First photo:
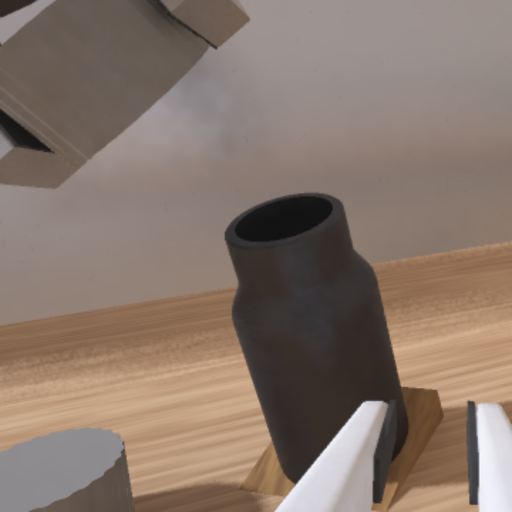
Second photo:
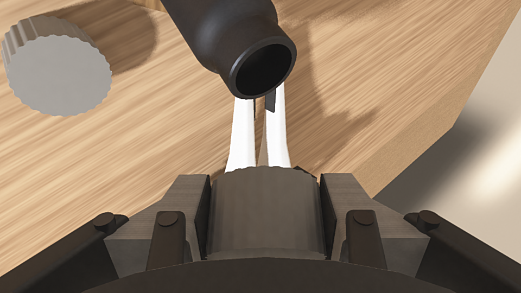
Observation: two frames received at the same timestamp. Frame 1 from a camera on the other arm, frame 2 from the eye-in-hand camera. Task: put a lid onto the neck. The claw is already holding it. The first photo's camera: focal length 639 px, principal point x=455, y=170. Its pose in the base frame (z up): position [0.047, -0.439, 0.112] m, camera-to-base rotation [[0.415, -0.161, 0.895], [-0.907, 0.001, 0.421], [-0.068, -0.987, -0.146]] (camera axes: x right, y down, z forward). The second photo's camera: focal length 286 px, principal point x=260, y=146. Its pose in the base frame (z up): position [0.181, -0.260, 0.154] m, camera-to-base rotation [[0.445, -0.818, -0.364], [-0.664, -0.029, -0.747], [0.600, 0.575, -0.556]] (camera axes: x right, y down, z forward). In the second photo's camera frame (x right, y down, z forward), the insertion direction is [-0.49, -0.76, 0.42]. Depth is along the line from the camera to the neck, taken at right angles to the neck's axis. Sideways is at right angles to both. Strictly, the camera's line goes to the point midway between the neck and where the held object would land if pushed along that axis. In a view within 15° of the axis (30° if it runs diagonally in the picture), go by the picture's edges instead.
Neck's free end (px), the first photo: x=284, y=217
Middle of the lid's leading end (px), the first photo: x=143, y=104
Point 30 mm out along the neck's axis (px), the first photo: x=251, y=97
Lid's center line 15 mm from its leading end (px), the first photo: x=78, y=45
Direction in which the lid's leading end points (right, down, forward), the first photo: [0.59, 0.68, 0.44]
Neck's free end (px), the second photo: x=264, y=71
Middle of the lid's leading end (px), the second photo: x=265, y=188
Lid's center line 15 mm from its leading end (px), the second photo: x=265, y=236
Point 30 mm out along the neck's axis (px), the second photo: x=311, y=133
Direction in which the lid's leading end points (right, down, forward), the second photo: [0.00, -0.87, 0.50]
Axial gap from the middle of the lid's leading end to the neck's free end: 36 mm
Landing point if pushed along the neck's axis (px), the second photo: x=218, y=110
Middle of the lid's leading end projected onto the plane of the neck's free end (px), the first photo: x=196, y=260
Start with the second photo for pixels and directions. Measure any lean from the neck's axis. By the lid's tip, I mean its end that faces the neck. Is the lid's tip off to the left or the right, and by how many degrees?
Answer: The right, 27°
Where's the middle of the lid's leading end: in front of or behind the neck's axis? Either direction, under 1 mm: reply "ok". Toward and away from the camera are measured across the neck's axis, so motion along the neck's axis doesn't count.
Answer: Behind
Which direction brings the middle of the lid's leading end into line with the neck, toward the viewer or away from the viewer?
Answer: Toward
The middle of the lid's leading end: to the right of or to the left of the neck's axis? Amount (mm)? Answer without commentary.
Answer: Left, 22 mm
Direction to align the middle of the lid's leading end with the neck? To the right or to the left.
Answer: Right
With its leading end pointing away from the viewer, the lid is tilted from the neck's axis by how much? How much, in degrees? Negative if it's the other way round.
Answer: 11
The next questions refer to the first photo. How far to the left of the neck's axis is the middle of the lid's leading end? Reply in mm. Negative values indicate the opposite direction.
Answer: 21
